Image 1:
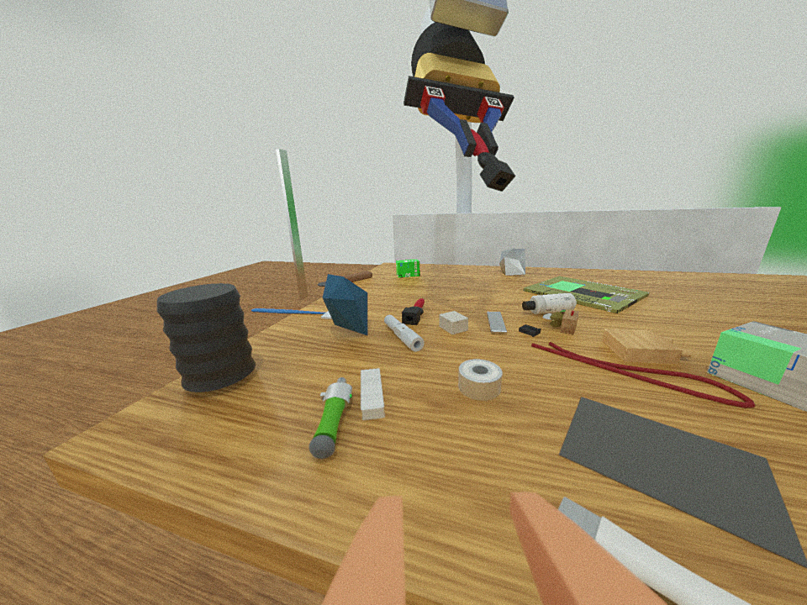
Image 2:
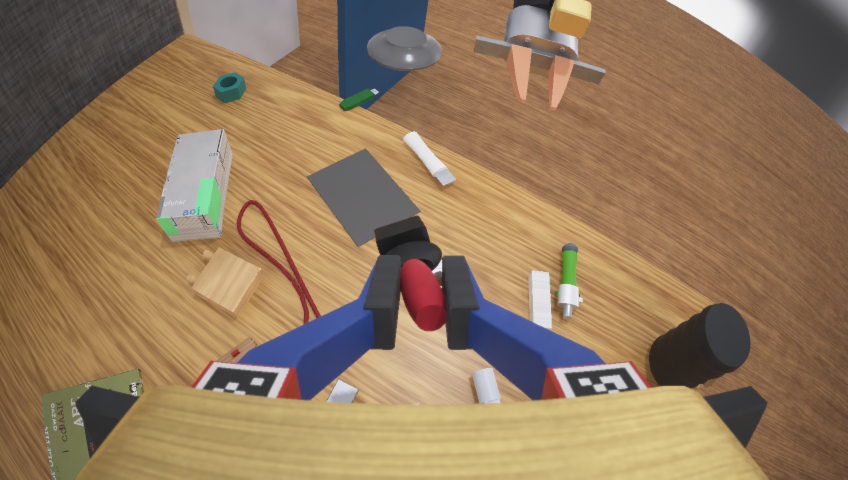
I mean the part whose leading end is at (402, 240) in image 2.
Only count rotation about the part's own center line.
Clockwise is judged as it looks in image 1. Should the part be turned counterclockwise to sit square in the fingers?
yes

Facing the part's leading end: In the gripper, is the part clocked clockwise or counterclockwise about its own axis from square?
clockwise

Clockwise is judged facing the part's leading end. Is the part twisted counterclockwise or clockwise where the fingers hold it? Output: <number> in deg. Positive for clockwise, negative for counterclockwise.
+16.0

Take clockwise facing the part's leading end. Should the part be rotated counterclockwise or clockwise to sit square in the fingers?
counterclockwise
